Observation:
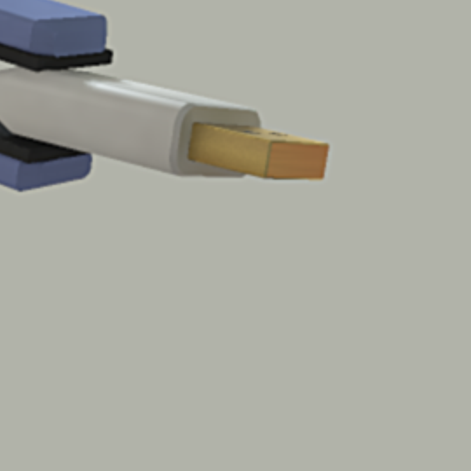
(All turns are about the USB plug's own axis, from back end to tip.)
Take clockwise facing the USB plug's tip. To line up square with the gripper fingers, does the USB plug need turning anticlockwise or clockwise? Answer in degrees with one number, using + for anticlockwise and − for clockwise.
7
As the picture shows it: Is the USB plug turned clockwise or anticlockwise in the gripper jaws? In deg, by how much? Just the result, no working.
7 degrees clockwise
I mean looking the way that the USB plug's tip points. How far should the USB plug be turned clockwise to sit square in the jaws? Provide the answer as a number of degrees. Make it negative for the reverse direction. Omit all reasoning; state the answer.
7
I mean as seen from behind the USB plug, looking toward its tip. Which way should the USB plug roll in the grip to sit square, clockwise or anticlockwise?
Clockwise
